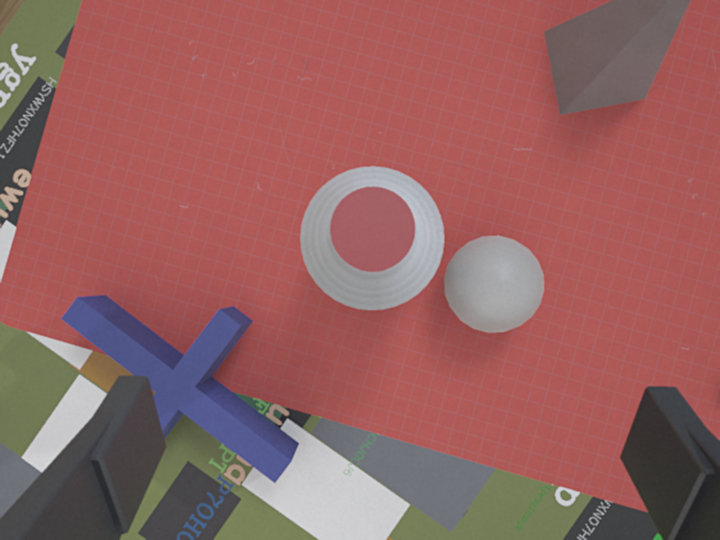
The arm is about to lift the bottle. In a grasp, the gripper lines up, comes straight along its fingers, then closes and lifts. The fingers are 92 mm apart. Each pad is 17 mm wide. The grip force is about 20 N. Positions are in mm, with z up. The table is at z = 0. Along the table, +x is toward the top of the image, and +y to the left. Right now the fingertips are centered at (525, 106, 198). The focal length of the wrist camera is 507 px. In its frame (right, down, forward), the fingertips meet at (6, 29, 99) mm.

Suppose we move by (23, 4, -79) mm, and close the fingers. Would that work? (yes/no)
no
